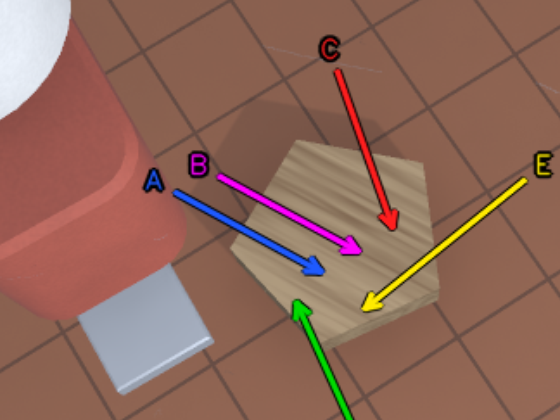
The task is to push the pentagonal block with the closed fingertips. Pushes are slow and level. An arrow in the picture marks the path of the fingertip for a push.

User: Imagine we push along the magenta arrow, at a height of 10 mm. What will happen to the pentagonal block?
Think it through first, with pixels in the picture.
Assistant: The push goes from (219, 176) to (357, 251).
In the picture, it goes mostly right.
The center of mass is at (342, 242).
The push's line passes through the center of mass.
Pushing right, through the center of mass, slides it with almost no turn.
Answer: It slides along with almost no turn.
